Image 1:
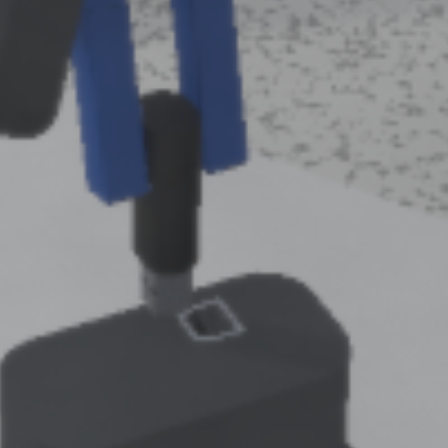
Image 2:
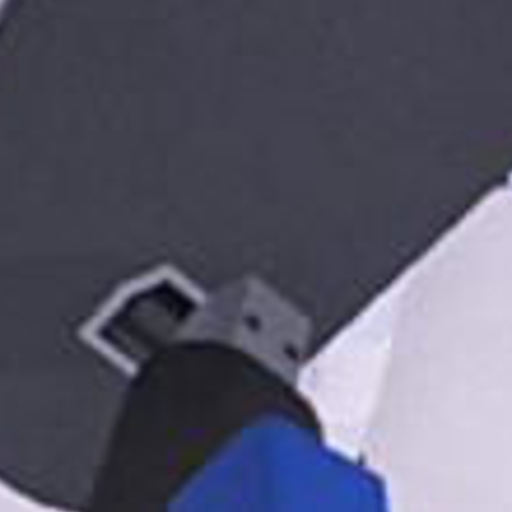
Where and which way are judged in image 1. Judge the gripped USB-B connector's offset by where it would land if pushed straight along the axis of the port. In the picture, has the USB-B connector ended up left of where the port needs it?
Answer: Yes

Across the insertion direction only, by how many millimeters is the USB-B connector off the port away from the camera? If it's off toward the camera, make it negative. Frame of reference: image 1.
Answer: -1 mm

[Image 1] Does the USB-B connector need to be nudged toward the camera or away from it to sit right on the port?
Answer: Away from it
